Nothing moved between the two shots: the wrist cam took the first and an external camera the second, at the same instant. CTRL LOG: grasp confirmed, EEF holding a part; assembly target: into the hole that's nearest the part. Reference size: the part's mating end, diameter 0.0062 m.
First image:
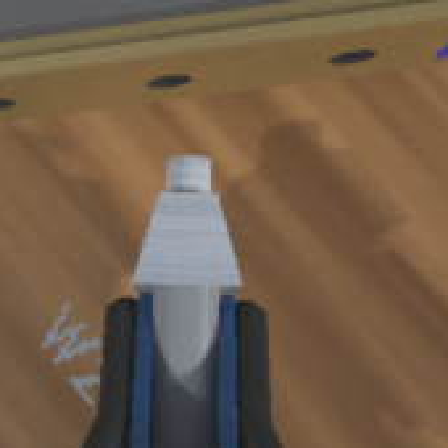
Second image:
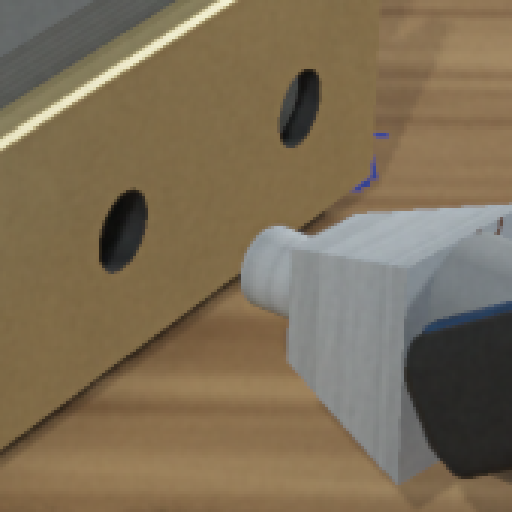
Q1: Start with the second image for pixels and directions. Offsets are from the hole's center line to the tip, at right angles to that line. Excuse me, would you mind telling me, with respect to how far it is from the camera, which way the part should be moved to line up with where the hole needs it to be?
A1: Nearer the camera
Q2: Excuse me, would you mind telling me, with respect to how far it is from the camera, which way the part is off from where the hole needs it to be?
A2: Too far from the camera
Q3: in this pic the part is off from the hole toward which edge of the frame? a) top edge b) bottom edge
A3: a
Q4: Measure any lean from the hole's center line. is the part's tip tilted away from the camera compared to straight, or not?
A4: yes
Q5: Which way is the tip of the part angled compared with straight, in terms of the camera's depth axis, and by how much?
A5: Away from the camera, 8°
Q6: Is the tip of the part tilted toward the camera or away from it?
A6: away
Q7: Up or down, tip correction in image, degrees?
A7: Down 3°
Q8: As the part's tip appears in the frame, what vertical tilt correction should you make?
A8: Tip tilted down
